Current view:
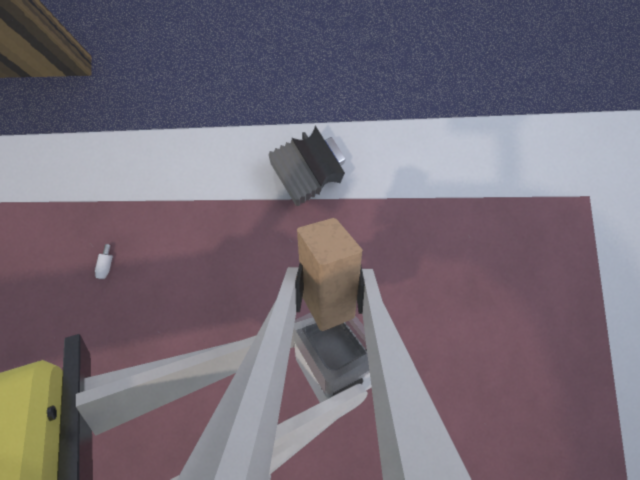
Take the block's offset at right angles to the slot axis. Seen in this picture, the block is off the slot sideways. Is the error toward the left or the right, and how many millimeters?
Toward the left, 4.1 mm
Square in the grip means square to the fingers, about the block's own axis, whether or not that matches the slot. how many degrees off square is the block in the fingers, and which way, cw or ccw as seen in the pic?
27.0° ccw
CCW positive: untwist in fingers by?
-27.0°
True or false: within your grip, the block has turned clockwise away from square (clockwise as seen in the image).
False
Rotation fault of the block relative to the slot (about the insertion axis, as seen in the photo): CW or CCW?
CW
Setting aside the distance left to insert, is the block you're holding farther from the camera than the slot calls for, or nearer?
Farther
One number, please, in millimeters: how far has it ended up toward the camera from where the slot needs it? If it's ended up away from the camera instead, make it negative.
-6.2 mm
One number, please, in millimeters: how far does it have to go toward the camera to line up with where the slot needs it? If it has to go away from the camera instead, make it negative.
+6.2 mm
